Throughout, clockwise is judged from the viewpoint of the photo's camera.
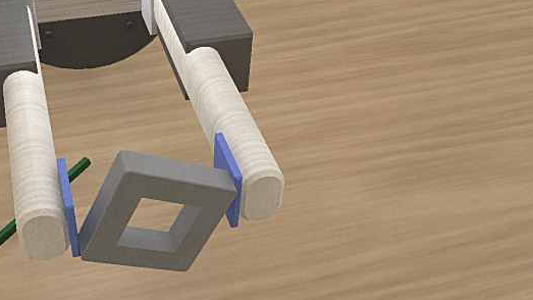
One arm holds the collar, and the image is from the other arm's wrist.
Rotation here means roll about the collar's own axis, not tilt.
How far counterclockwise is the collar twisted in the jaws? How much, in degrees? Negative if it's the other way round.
-25
